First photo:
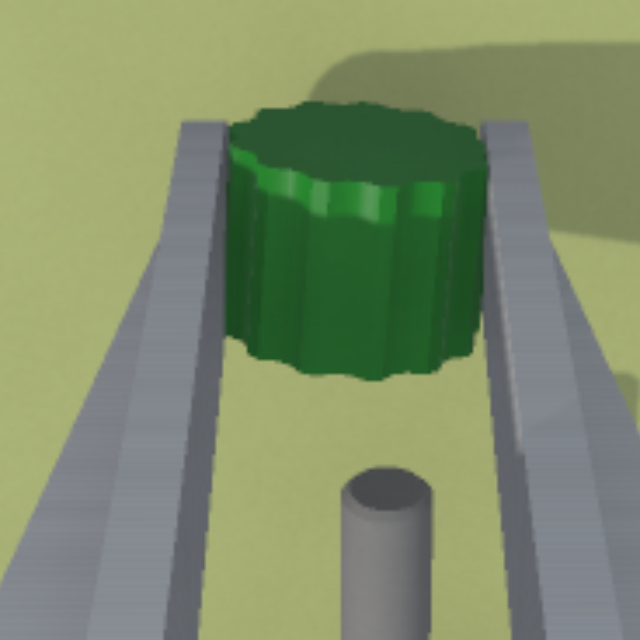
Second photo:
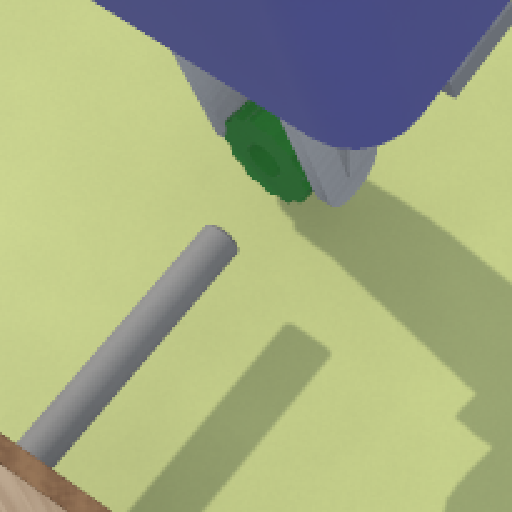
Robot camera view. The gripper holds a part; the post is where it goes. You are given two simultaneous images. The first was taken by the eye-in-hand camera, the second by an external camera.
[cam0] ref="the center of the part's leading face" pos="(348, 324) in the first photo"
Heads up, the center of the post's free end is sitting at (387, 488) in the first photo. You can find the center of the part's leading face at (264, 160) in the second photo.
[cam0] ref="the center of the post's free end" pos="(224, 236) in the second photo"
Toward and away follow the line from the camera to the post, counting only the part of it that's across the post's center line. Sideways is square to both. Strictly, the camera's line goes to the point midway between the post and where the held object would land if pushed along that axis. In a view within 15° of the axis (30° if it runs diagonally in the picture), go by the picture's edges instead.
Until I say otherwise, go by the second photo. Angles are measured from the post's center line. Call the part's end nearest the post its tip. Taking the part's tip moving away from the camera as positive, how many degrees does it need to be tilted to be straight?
5°

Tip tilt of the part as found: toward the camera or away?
As found, the tip is tilted 5° toward the camera.
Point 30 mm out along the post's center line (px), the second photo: (332, 110)
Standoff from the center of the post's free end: 15 mm
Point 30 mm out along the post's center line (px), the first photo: (391, 131)
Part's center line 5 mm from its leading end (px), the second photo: (284, 142)
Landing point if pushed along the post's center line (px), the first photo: (348, 496)
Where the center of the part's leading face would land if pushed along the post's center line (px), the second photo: (209, 224)

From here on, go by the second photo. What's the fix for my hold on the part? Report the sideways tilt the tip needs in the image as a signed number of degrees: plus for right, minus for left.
6°

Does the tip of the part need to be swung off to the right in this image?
Yes.

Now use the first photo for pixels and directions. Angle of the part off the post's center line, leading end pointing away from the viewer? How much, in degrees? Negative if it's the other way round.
-7

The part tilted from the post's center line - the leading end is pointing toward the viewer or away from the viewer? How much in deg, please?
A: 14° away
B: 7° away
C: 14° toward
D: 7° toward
D
